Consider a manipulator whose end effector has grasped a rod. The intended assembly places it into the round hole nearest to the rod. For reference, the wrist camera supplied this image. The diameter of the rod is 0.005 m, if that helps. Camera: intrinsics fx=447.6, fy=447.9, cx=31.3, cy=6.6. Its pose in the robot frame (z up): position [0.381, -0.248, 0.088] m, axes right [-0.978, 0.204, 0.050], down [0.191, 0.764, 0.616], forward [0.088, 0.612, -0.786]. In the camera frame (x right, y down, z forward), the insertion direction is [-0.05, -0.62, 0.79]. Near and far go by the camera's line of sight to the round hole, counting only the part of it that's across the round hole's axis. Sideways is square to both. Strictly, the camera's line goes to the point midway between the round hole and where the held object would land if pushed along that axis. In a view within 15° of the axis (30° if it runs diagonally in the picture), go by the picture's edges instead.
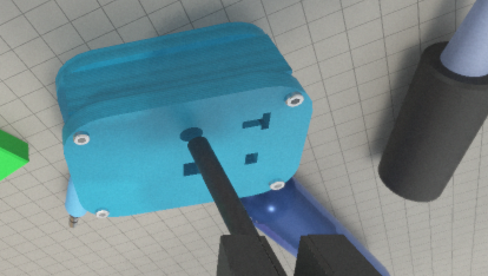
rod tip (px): (197, 143)
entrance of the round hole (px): (191, 134)
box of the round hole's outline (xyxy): [179, 127, 202, 141]
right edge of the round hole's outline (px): (202, 131)
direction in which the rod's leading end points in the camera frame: [-0.09, -0.52, 0.85]
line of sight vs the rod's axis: 54°
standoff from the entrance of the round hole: 3.1 mm
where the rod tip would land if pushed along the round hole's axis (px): (193, 132)
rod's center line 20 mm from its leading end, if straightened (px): (230, 227)
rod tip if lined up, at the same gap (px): (195, 145)
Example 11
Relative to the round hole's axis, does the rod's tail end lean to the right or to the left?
right
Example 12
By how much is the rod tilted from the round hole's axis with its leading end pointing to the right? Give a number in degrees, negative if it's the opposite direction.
-5
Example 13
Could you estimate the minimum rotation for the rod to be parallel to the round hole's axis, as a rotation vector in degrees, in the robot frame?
[-6, 4, 0]
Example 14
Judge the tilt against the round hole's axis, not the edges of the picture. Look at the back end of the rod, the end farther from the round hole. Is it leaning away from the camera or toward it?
Toward it
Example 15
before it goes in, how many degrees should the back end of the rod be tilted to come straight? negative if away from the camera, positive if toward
-5°
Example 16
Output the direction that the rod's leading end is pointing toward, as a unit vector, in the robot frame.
[0.06, 0.10, -0.99]
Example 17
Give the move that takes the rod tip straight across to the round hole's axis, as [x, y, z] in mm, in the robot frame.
[0.5, 0.5, 0.0]
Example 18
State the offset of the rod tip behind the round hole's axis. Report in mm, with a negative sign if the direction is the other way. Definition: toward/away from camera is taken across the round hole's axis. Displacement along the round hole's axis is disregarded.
-0.4
